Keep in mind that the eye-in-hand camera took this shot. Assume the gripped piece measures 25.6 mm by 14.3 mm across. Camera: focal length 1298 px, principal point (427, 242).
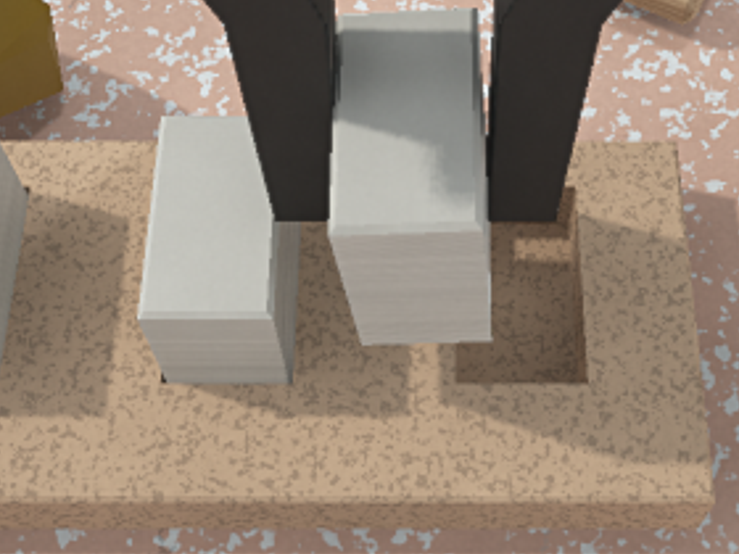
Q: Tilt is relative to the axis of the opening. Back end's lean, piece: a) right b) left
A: b

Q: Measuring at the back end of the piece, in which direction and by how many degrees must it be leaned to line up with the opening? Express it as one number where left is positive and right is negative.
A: -4°

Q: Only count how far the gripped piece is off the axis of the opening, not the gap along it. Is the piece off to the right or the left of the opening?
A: It's off to the left.

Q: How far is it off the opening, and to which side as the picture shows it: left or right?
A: 11.0 mm to the left
